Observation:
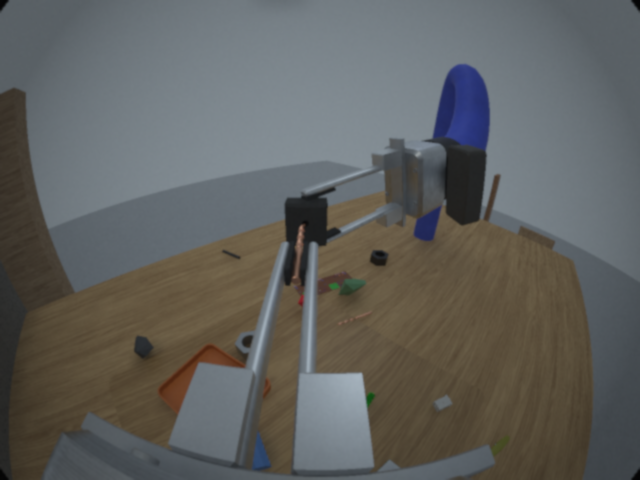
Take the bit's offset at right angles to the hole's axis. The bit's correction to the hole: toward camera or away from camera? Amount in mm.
Away from camera, 2.0 mm.
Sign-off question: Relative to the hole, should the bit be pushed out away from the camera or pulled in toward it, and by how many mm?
Out away from the camera, 2.0 mm
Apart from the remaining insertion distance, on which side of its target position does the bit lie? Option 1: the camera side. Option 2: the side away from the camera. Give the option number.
1
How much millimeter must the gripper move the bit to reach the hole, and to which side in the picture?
1.9 mm to the right
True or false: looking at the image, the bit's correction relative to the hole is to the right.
True
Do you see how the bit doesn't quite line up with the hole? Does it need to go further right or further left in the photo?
It needs to go further right.
